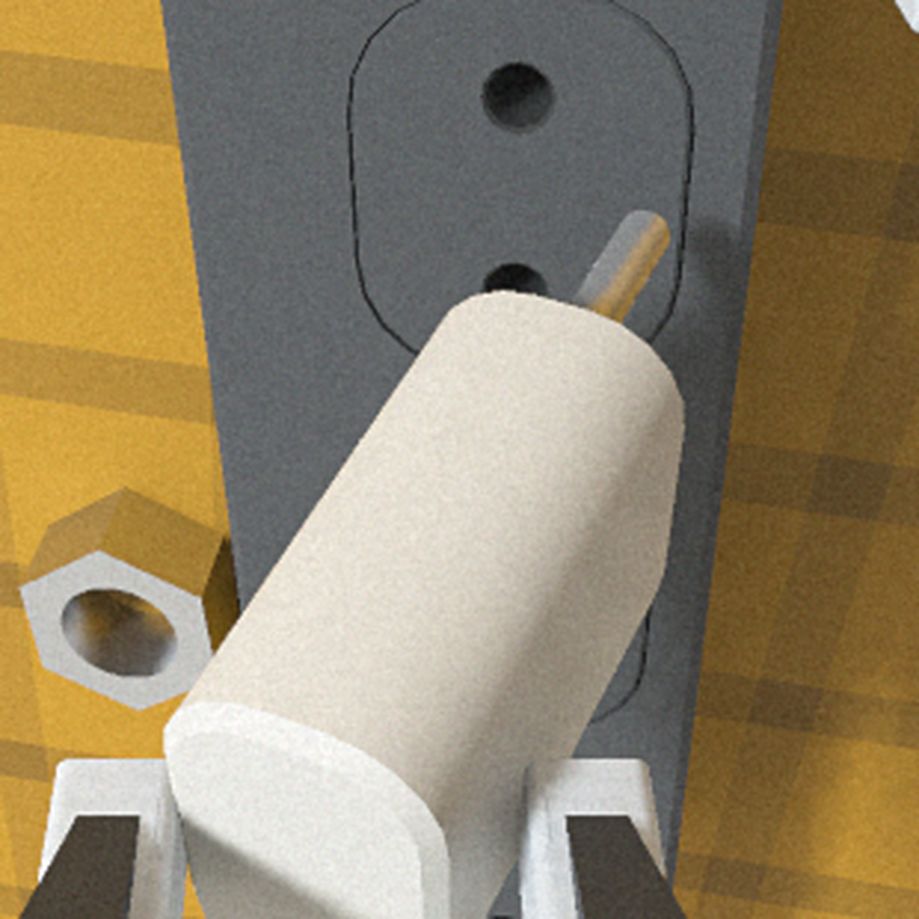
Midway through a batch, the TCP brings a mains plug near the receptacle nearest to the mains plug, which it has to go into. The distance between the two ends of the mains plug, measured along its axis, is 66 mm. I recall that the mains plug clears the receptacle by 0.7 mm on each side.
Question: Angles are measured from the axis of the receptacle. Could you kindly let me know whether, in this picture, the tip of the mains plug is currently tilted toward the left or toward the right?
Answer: The tip is tilted toward the right.
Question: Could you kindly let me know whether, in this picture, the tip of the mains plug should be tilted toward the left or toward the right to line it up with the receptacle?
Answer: The tip should be tilted toward the left.
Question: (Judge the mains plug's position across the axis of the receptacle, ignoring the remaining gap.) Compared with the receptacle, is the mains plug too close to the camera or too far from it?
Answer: Too far
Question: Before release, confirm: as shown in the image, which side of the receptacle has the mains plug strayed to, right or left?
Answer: Right
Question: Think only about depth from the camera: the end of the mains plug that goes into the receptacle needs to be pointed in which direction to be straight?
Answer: Away from the camera
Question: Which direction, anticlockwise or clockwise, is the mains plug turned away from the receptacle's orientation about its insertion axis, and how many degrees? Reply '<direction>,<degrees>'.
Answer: clockwise,3
